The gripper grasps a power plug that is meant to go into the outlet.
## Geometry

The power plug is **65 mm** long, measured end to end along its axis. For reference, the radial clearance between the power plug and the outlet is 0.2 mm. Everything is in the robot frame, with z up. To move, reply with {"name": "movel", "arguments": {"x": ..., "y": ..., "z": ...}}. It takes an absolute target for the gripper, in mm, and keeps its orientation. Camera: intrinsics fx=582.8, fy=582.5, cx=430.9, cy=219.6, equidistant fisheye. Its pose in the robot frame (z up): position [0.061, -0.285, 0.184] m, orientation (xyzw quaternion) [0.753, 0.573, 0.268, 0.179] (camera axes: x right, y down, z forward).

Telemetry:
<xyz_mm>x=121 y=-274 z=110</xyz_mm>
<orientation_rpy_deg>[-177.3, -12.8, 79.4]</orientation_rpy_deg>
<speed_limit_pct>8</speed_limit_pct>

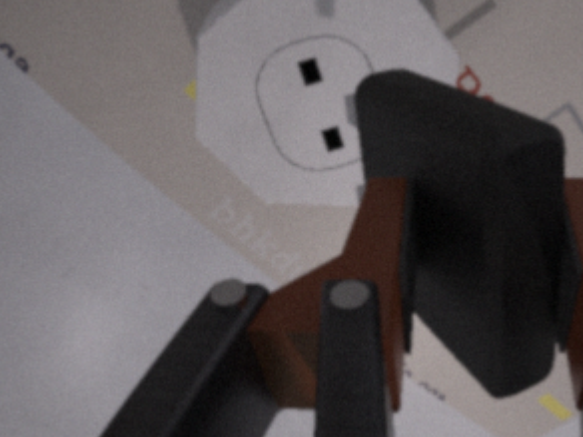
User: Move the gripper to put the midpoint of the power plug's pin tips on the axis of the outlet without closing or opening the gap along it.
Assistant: {"name": "movel", "arguments": {"x": 122, "y": -282, "z": 110}}
